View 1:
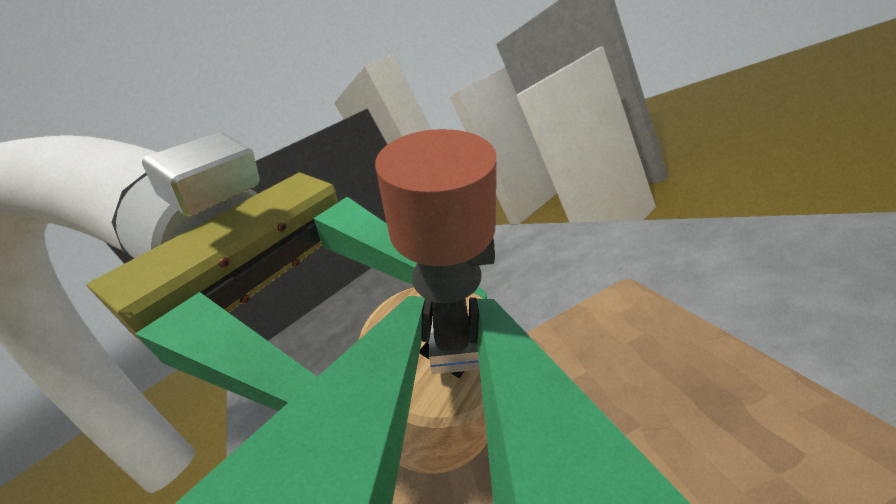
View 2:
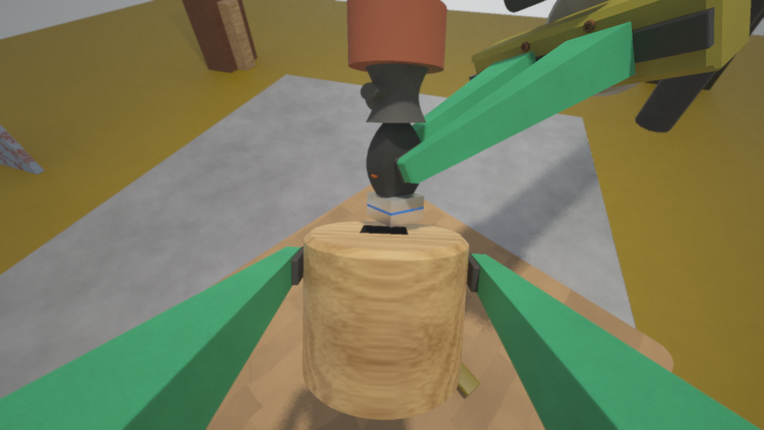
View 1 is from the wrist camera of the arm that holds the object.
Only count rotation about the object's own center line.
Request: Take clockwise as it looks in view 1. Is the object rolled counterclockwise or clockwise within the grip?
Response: counterclockwise
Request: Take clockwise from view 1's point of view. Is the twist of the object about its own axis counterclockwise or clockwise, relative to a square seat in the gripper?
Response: counterclockwise
